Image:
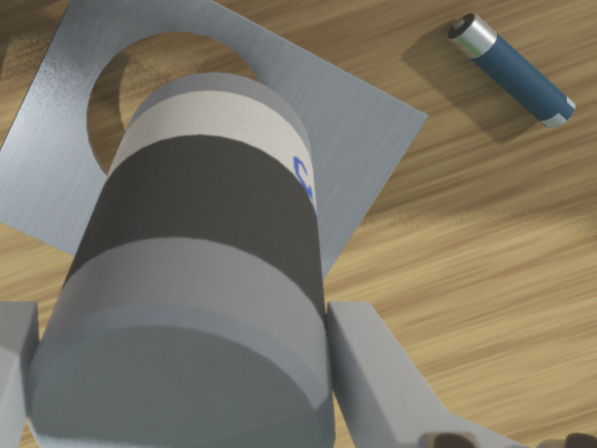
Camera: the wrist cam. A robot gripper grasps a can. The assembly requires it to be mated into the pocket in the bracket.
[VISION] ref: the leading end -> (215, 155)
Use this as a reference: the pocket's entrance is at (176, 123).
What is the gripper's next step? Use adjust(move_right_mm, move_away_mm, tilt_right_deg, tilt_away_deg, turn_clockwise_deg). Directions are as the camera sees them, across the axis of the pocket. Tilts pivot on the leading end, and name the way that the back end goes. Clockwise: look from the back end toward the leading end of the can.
adjust(-8.6, -3.9, 11, -10, 0)
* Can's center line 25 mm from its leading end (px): (207, 210)

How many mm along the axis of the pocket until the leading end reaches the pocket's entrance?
Unclear from nearly end-on: probably 19 to 40 mm. A look from the side would settle it.
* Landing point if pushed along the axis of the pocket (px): (208, 130)
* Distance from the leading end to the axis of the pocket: 9.4 mm
